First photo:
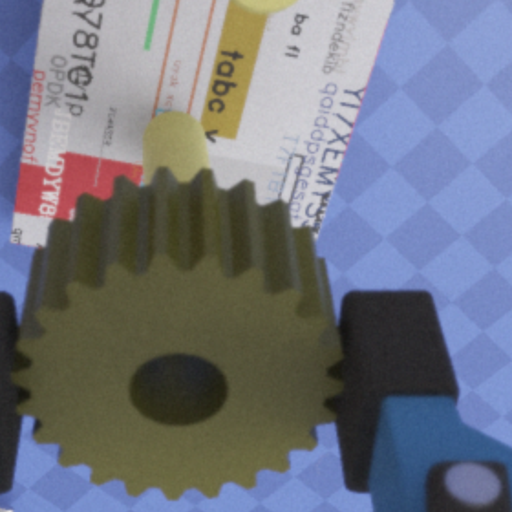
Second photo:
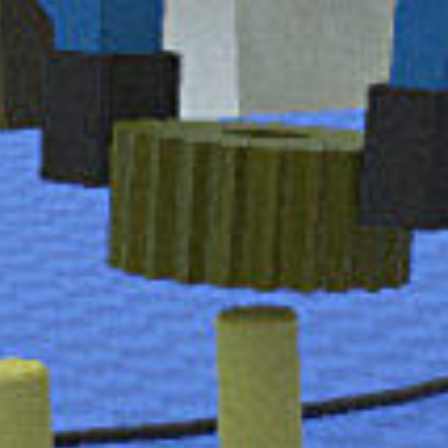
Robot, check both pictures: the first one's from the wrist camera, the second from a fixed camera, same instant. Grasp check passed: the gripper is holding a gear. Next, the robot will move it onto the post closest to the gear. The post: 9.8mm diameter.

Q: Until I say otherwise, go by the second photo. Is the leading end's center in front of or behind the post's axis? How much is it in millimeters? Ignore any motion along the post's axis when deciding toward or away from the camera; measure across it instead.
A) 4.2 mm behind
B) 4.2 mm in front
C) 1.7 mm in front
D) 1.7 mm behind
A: C
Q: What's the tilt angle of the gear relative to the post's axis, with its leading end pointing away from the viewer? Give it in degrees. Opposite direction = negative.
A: -4
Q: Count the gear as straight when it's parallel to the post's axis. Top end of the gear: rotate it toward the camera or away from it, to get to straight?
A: Toward
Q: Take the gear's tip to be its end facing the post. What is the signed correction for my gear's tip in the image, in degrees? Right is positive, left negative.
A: 5°
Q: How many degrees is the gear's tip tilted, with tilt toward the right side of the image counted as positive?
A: -5°
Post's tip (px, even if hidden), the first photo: (186, 284)
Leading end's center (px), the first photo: (178, 297)
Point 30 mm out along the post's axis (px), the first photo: (201, 441)
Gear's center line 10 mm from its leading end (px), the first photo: (178, 353)
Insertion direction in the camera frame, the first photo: [-0.04, -0.59, 0.81]
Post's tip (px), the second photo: (256, 311)
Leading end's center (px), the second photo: (258, 272)
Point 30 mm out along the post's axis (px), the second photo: (247, 53)
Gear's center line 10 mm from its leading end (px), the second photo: (263, 186)
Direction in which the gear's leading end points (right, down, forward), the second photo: [-0.06, 0.99, 0.14]
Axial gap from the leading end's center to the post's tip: 4.8 mm
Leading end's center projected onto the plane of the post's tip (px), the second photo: (259, 314)
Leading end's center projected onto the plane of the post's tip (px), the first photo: (176, 276)
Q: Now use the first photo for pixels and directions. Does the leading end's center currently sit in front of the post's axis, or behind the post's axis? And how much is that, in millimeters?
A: In front, 1.2 mm
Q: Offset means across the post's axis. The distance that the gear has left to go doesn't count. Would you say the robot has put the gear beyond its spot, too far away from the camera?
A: No
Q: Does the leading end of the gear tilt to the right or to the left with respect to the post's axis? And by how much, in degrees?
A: Right, 3°
